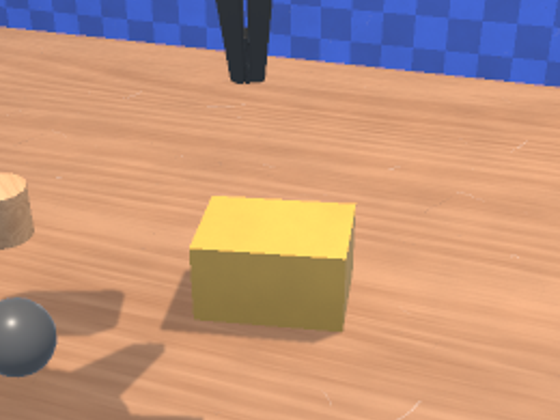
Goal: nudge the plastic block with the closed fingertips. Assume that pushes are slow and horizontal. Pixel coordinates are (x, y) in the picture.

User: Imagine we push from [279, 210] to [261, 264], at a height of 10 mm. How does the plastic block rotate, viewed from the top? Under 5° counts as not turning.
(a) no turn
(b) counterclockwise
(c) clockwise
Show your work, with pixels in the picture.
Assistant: In the picture, it goes mostly down.
The center of mass is at [275, 261]. Projected to the push's height, it's at [275, 280].
The push's line passes left of the center of mass.
Pushing down, left of the center of mass, turns it counterclockwise.
Answer: b
